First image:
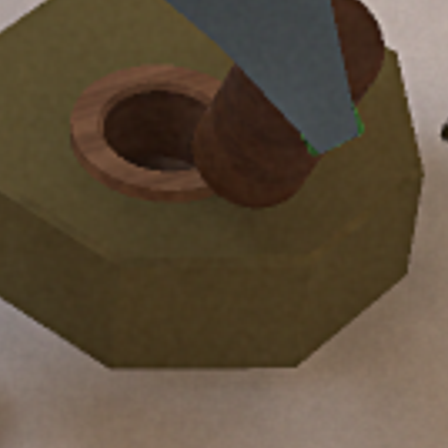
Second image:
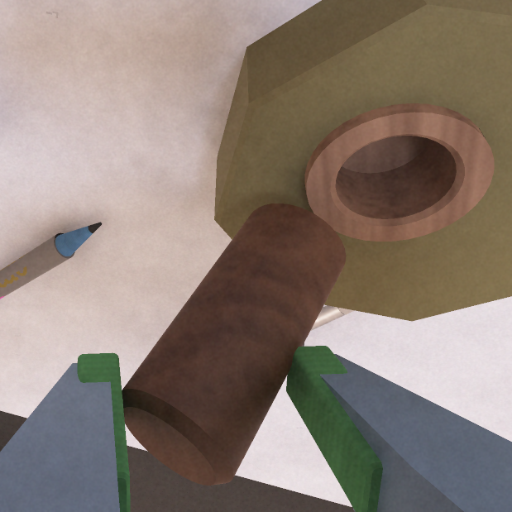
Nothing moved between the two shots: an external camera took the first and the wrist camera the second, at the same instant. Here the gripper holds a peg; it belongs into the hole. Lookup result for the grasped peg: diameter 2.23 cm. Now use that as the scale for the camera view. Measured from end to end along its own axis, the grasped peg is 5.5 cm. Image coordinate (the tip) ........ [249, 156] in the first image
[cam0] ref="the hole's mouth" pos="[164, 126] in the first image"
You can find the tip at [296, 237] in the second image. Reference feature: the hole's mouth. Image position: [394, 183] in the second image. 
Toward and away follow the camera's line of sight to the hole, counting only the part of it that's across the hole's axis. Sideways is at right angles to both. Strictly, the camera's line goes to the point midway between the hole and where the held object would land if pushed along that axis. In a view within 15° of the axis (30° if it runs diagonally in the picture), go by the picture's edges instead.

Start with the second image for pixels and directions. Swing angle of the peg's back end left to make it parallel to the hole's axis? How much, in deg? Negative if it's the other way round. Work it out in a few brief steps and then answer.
Tip at [296, 237]
50 mm back along its center line: [181, 422]
If it were straight, that would be at [324, 470]
The difference has a component of 132.8 px left
At about 6.19 px/mm, that's 132.8 / 6.19 = 21.5 mm
Its back end leans asin(21.5 / 50) = 25° that way, so its tip points right
Final answer: -25
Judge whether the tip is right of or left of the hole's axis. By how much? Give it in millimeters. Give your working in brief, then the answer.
Tip at [296, 237], hole at [394, 183]
Gap along the axis ≈ 7.8 mm
Pushed straight in, it lands at [294, 214]
Its miss has a component of 105.0 px left
Scale that way ≈ 4.89 px/mm
Offset = 105.0 / 4.89 = 21.5 mm
Final answer: Left, 21.5 mm
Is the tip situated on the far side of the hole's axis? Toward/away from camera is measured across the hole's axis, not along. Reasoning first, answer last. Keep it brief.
The second image: tip at [296, 237], hole at [394, 183]
The first image: tip at [249, 156], hole at [164, 126]
Let g be the gap along the axis, d the offset away from the second image's camera, and s the offset to the right in the second image
s ≈ -21.5 mm
In the second image it looks 5.8 mm out along the axis: 0.67 g + 0.74 d + 0.09 s = 5.8
In the first image it looks 16.1 mm across the axis (right is positive): 0.78 d - 0.62 s = 16.1
Solving: g = 7.6 mm, d = 3.6 mm
Final answer: Yes
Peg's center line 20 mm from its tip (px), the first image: [275, 115]
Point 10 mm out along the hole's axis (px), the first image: [168, 86]
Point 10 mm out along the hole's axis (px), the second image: [406, 215]
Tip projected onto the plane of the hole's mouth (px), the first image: [245, 187]
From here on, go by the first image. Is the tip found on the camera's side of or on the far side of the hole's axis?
Camera's side
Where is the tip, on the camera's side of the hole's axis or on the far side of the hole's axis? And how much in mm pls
Camera's side, 14.4 mm
